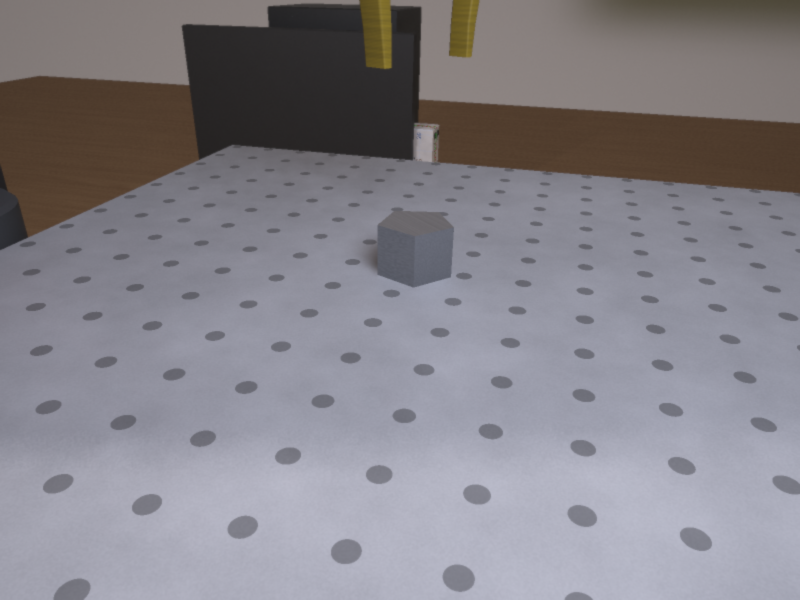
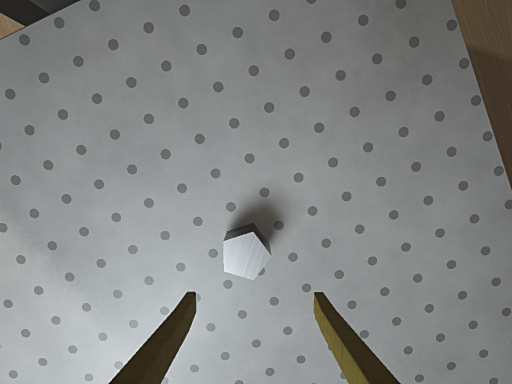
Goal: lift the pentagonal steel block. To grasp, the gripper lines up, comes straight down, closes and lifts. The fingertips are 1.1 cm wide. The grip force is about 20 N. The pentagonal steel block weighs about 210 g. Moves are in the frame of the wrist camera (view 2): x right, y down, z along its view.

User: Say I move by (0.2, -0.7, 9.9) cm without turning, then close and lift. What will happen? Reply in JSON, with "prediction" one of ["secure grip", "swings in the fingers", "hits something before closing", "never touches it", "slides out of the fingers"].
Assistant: {"prediction": "secure grip"}
